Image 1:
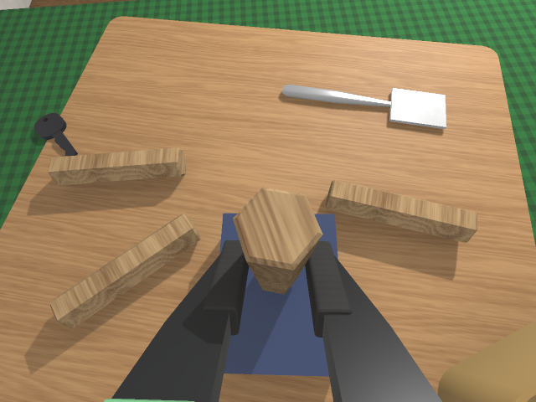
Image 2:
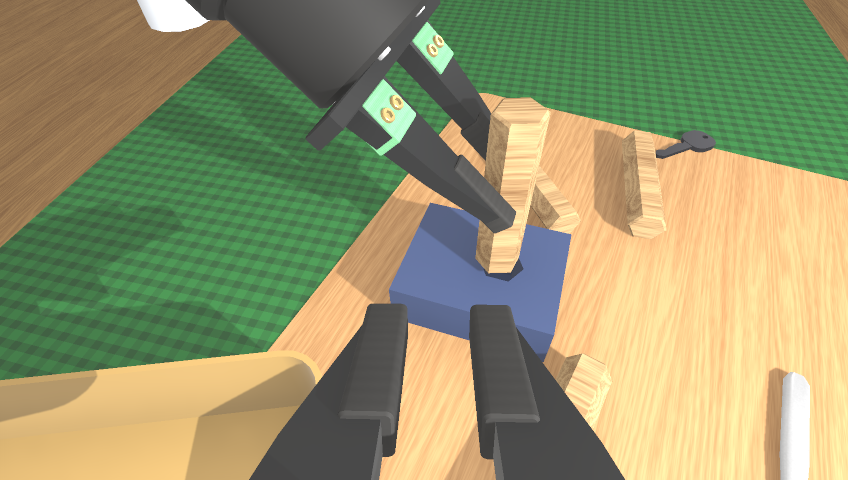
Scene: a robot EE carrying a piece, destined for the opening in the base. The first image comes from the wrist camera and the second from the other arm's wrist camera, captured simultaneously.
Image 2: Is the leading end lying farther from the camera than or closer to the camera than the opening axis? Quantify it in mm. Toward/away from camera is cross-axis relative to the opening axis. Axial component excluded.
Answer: farther, 0.2 mm
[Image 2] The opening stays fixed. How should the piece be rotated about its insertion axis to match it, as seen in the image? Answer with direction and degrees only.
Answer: clockwise 20 degrees
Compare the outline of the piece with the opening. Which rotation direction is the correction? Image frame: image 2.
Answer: Clockwise
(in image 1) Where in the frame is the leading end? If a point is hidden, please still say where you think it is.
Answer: (276, 273)
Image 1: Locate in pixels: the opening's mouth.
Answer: (276, 269)
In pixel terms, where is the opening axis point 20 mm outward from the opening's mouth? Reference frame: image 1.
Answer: (276, 262)
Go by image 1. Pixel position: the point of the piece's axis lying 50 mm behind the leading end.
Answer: (277, 254)
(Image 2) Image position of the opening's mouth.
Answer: (501, 263)
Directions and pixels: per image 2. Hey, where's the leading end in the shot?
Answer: (496, 259)
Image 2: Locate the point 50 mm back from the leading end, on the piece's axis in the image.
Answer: (509, 183)
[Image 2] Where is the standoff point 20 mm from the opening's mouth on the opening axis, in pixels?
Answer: (506, 237)
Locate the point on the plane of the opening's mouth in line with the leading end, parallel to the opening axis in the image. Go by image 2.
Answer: (496, 262)
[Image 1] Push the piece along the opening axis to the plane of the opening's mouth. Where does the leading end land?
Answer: (276, 274)
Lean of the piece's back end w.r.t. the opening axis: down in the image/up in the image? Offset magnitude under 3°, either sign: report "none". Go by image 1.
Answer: none
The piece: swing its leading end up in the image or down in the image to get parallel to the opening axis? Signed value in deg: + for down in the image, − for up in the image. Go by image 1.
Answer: 0
